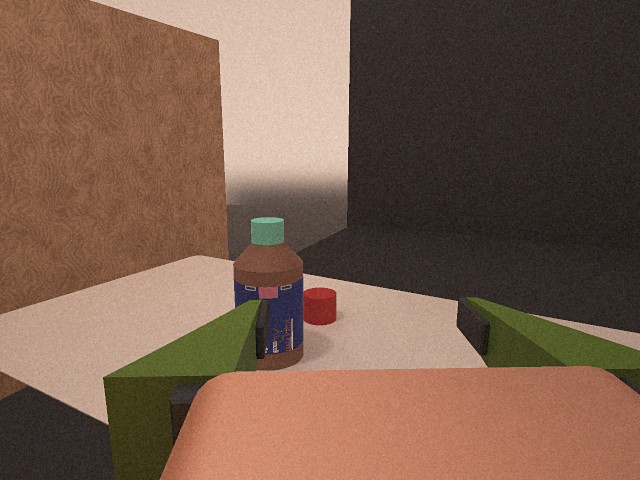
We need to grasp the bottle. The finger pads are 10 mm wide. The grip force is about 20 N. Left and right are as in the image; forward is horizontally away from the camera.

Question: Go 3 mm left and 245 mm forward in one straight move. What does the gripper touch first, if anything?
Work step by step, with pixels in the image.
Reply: Path of the gripper's tip: [363, 312] to [333, 203]
Height above the table: 138 mm to 138 mm
Nothing is in the way.
Answer: Nothing
